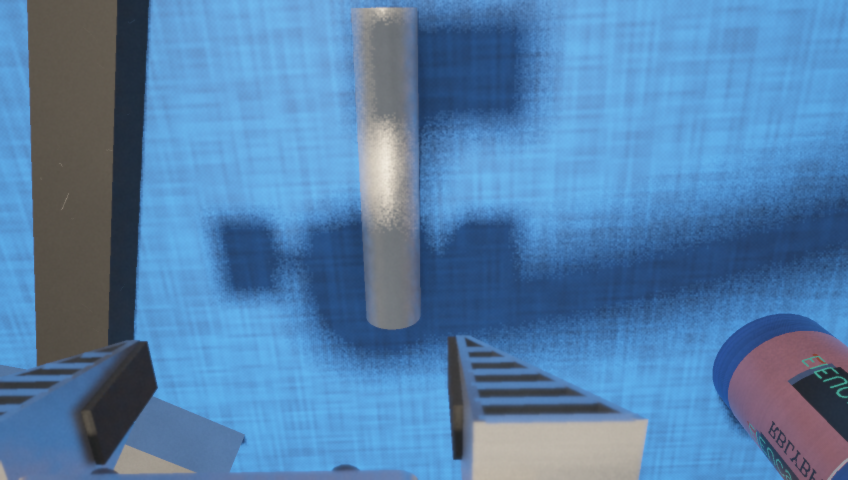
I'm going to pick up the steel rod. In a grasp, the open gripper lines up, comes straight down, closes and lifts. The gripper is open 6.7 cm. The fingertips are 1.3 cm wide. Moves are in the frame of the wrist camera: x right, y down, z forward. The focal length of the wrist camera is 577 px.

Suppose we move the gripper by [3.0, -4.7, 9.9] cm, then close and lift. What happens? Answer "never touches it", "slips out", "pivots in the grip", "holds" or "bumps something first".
holds

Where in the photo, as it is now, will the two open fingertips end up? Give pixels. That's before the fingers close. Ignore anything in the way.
[344, 193] and [512, 190]

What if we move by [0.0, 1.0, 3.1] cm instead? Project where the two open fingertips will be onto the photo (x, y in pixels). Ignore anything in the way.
[205, 377] and [442, 374]

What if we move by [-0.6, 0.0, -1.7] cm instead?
[81, 380] and [418, 375]

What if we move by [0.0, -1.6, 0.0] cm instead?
[153, 295] and [447, 291]

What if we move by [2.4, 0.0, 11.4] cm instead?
[335, 306] and [492, 304]

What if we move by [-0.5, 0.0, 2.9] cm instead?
[183, 341] and [424, 338]

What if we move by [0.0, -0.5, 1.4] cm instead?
[179, 331] and [445, 327]

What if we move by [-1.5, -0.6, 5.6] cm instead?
[190, 308] and [395, 305]

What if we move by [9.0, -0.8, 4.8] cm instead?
[516, 306] and [731, 303]
